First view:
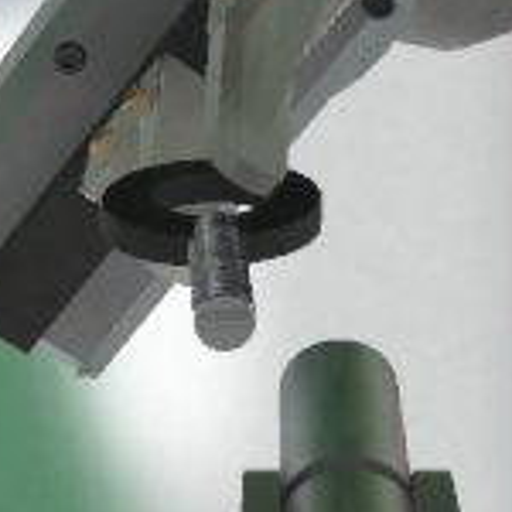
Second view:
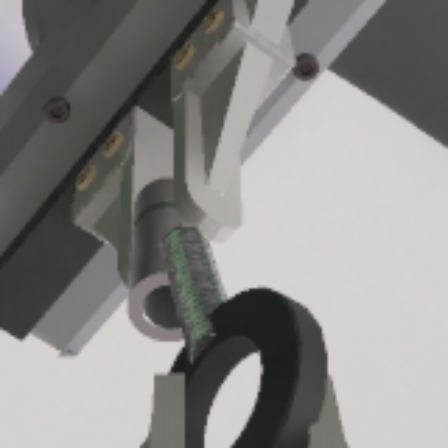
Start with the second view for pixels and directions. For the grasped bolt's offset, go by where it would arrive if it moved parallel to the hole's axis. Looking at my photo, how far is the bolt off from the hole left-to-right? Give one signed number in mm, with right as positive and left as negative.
+2 mm
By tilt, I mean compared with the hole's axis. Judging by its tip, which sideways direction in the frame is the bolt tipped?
Left
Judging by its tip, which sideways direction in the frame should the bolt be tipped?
Right
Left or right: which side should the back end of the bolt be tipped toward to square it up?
Left
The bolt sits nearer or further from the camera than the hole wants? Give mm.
Nearer, 11 mm.
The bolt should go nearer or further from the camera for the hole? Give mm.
Further, 11 mm.
